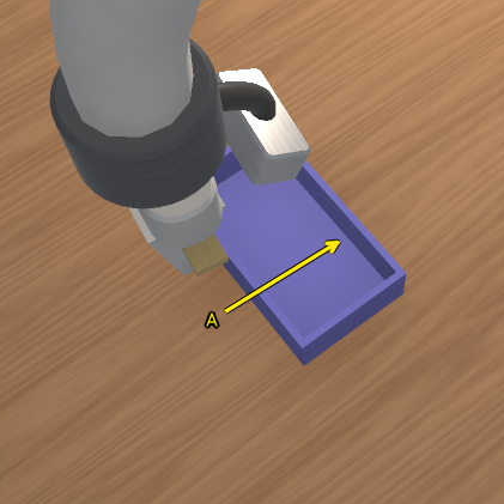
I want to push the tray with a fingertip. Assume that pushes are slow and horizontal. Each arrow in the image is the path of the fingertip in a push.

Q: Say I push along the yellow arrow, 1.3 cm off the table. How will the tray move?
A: It slides, and turns counterclockwise by about 35° (seen from above).
